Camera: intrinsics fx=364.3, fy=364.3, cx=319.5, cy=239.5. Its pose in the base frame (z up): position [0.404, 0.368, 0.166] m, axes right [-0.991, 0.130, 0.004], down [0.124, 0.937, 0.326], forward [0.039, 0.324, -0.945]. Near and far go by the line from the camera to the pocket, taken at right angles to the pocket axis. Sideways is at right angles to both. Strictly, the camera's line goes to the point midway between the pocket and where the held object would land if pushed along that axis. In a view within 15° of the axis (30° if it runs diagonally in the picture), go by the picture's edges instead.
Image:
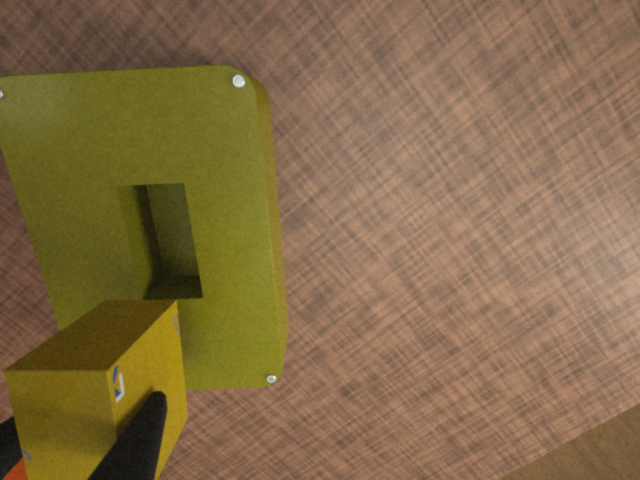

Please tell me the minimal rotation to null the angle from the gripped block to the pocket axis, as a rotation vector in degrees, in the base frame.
[-6, 1, 0]

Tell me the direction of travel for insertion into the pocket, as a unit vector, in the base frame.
[0.00, 0.00, -1.00]

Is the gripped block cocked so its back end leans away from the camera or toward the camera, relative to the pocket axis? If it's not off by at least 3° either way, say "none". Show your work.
Leading end at (149, 360)
30 mm back along its center line: (97, 423)
If it were straight, that would be at (99, 432)
The difference has a component of 6.2 px toward the camera
At about 2.93 px/mm, that's 6.2 / 2.93 = 2.1 mm
Its back end leans asin(2.1 / 30) = 4° that way, so its leading end points away from the camera
Answer: toward

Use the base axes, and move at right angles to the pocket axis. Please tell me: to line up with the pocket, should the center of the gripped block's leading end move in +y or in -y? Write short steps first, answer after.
Move right ≈ -23.7 mm, along [-0.64, 0.77, 0.00]
Move away from the camera ≈ -23.1 mm, along [0.77, 0.64, 0.00]
y: -23.7 × 0.77 + -23.1 × 0.64 = -33.0 mm
Answer: -y

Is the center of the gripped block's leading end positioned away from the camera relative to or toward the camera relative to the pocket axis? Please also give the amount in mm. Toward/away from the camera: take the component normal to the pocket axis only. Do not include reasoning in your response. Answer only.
away, 23.1 mm

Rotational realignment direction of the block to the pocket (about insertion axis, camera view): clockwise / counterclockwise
counterclockwise

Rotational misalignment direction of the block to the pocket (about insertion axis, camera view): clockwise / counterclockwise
clockwise

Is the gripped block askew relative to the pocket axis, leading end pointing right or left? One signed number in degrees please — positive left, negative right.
-4

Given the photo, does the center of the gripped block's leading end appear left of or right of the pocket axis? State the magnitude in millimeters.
right, 23.7 mm

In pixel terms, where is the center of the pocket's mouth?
(161, 245)

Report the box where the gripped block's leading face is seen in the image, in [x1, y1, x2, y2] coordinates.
[106, 299, 188, 417]

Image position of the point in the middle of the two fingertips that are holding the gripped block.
(111, 399)

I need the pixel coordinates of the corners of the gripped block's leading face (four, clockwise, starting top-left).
(106, 299), (176, 299), (188, 417), (123, 417)

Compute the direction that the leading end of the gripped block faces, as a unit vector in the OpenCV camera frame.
[0.00, -0.23, 0.97]

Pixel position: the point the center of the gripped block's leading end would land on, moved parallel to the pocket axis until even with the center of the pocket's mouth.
(177, 320)

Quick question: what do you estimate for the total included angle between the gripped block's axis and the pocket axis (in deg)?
6°
